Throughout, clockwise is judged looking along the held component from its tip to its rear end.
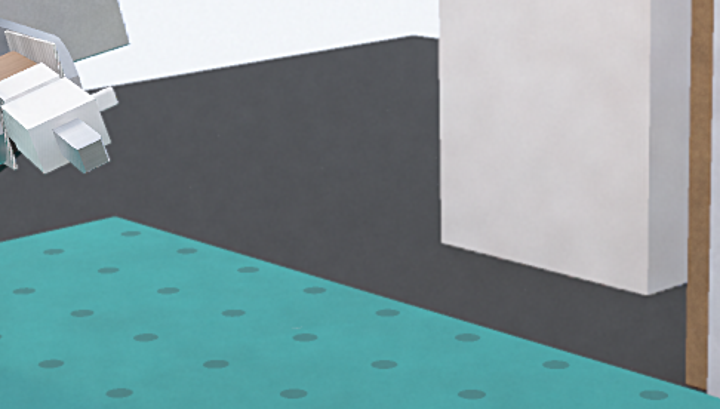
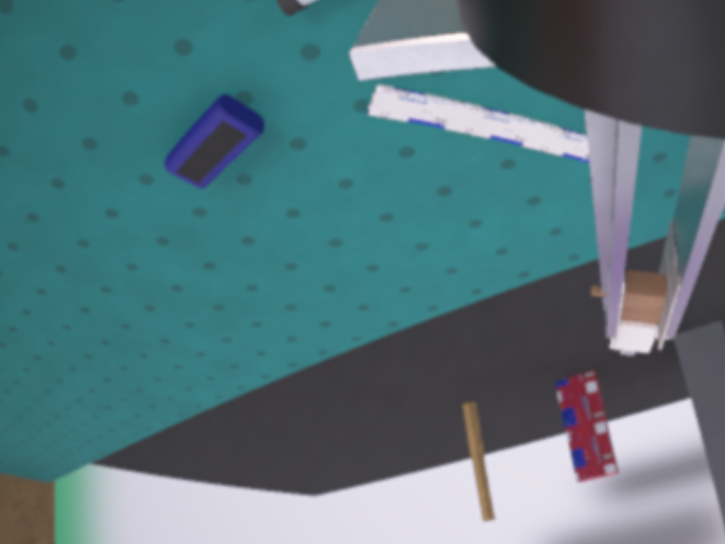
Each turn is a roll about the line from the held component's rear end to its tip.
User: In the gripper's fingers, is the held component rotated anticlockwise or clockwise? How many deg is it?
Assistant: Anticlockwise, 7°
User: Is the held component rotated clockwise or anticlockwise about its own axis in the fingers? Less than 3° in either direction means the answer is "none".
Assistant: Anticlockwise
